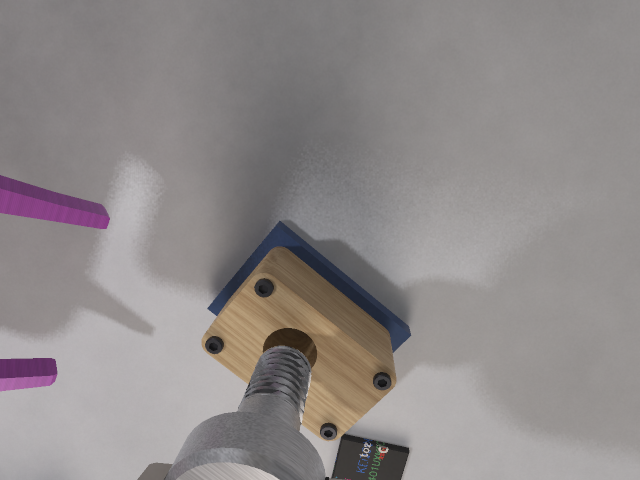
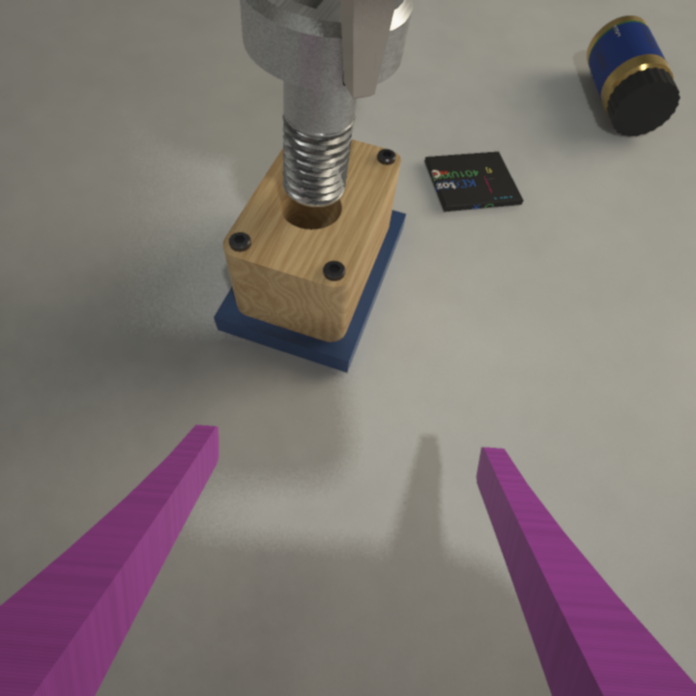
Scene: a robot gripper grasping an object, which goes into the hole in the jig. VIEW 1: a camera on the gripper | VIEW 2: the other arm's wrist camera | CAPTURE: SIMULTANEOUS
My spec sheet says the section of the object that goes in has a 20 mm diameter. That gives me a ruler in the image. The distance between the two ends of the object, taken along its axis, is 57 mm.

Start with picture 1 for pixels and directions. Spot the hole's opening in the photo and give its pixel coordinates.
(289, 352)
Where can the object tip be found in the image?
(284, 368)
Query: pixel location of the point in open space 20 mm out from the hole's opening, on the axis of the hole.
(280, 385)
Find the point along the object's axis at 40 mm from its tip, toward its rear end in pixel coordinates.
(256, 460)
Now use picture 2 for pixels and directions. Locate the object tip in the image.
(314, 186)
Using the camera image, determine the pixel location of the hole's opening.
(311, 206)
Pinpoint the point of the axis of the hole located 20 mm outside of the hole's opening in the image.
(310, 155)
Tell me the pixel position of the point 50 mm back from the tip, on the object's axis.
(326, 13)
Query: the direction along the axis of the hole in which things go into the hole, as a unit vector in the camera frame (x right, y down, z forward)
[-0.06, 0.50, 0.86]
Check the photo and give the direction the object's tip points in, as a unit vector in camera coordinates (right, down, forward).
[-0.12, 0.49, 0.86]
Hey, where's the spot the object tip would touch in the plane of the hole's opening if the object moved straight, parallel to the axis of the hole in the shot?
(314, 207)
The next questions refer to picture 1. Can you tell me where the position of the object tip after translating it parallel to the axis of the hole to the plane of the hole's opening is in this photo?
(288, 354)
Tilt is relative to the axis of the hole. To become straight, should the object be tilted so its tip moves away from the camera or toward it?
It should be tilted so its tip moves away from the camera.
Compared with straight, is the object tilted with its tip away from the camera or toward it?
It's tilted with its tip toward the camera.
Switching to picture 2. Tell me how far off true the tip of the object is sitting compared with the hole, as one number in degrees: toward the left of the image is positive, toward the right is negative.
3°
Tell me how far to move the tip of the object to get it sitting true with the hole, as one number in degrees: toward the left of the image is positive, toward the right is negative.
-3°
